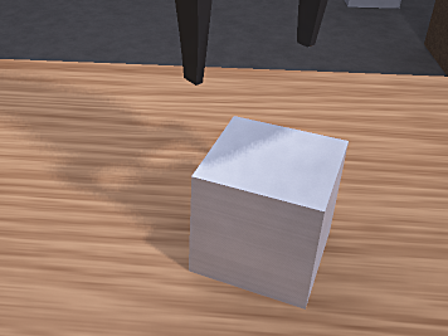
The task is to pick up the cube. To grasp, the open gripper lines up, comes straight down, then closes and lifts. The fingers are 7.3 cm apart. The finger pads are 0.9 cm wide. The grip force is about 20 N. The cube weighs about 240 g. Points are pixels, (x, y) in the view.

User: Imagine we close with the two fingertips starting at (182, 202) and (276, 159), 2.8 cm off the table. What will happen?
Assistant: It slips out as the fingers close.
